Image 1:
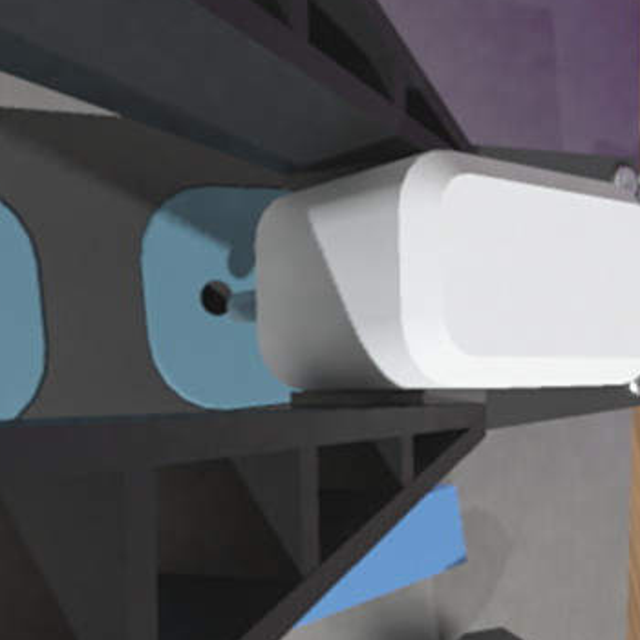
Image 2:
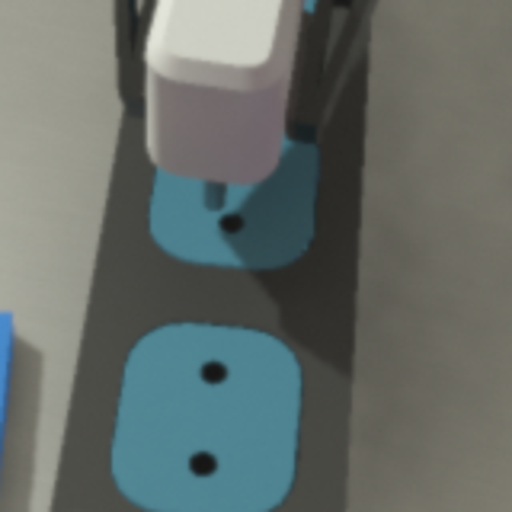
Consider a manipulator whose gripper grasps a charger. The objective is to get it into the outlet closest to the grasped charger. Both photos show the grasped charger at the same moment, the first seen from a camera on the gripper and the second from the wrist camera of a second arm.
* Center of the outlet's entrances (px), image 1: (275, 295)
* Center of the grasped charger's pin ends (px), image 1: (297, 310)
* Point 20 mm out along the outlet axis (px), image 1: (349, 282)
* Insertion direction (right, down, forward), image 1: [-0.62, 0.02, 0.78]
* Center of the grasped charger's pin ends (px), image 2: (223, 165)
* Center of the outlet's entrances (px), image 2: (235, 185)
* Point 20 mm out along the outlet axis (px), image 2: (240, 117)
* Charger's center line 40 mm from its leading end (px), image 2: (228, 26)
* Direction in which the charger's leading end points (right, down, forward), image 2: [-0.02, 0.59, 0.81]
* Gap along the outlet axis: 5.8 mm
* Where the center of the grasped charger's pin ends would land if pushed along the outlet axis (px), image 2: (222, 184)
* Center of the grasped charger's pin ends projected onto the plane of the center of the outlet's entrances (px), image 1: (277, 313)

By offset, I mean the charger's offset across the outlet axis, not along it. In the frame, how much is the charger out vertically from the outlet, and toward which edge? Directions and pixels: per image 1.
2.7 mm, toward the bottom edge

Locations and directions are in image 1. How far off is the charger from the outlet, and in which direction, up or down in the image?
2.7 mm down

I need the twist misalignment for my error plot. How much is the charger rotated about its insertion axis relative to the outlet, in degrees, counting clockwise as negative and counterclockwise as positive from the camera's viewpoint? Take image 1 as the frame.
-5°

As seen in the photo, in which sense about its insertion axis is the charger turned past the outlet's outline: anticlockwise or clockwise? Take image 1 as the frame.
clockwise

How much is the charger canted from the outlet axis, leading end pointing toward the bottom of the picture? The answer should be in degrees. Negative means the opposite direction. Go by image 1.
-1

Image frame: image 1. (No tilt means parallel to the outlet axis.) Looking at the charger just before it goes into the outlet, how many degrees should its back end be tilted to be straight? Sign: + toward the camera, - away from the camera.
+4°

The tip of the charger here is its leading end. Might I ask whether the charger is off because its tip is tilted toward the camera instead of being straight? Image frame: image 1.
Yes

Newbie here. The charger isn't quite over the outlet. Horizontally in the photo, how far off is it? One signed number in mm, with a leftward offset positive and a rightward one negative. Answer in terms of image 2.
+2.7 mm

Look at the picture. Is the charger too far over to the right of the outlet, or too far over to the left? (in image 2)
left
